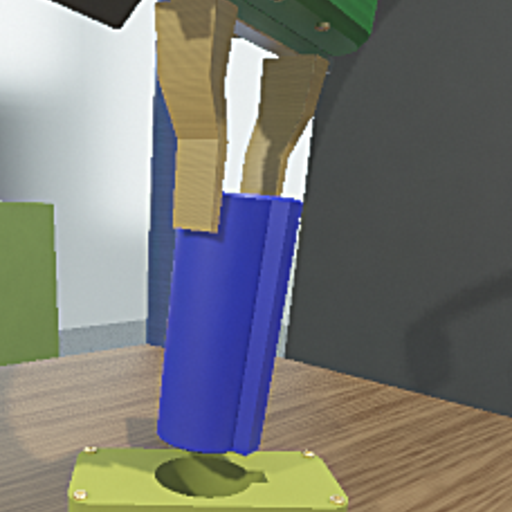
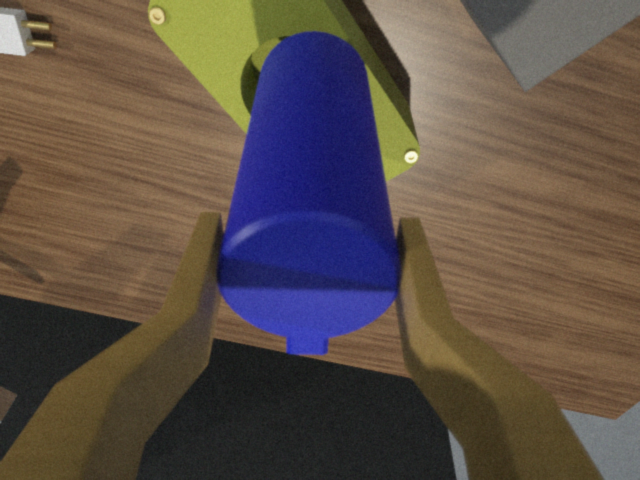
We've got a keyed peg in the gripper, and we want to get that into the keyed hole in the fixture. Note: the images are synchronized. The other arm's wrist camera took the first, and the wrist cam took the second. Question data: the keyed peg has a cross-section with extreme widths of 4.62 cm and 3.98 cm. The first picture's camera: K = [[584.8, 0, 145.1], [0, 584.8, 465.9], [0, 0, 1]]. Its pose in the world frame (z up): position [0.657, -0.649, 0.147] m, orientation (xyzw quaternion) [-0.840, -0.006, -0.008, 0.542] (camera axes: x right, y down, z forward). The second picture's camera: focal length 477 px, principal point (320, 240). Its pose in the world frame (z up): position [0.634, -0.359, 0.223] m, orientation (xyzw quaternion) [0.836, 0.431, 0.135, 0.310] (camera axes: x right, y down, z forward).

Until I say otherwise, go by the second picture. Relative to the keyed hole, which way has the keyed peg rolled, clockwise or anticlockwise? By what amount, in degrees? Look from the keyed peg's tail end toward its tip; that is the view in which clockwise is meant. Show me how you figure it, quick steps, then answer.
Across its tip, its midline runs from (263, 84) to (364, 87)
Matched to the keyed hole, that would run from (275, 113) to (356, 56)
So it's rolled about 38° clockwise
Final answer: clockwise, 38 degrees
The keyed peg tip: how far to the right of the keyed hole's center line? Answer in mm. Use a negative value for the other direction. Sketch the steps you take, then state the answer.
Tip at (314, 86), keyed hole at (293, 91)
Gap along the axis ≈ 13.3 mm
Pushed straight in, it lands at (315, 72)
Its miss has a component of 19.0 px to the right
Scale that way ≈ 2.55 px/mm
Offset = 19.0 / 2.55 = 7.5 mm
Final answer: 7.5
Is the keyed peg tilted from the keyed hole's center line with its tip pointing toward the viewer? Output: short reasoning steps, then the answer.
If it were straight, the keyed peg would be seen about 22° from end-on
It's seen about 25° from end-on
Its tail end leans 25 - 22 = 3° away from the viewer, so its tip points toward the viewer
Final answer: yes
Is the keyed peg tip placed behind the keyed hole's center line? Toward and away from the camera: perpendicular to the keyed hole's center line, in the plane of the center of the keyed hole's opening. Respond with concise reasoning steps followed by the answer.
The second picture: tip at (314, 86), keyed hole at (293, 91)
The first picture: tip at (200, 437), keyed hole at (202, 475)
Let g be the gap along the axis, d the offset away from the second picture's camera, and s the offset to the right in the second picture
s ≈ 7.4 mm
In the second picture it looks -3.5 mm out along the axis: 0.39 g + 0.92 d - 0.04 s = -3.5
In the first picture it looks 17.0 mm out along the axis: 0.91 g - 0.27 d + 0.32 s = 17.0
Solving: g = 13.4 mm, d = -9.1 mm
Final answer: no
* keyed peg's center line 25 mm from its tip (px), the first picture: (208, 383)
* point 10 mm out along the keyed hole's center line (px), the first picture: (204, 454)
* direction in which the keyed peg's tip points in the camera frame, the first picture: [-0.08, 0.91, 0.41]
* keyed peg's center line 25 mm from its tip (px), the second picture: (313, 119)
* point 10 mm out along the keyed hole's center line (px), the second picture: (291, 101)
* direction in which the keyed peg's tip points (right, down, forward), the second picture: [0.00, -0.67, 0.74]
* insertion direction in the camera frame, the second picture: [0.04, -0.64, 0.77]
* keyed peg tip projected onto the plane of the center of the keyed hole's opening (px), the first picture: (199, 464)
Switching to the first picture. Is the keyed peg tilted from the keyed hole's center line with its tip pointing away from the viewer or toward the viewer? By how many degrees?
toward, 1 degree
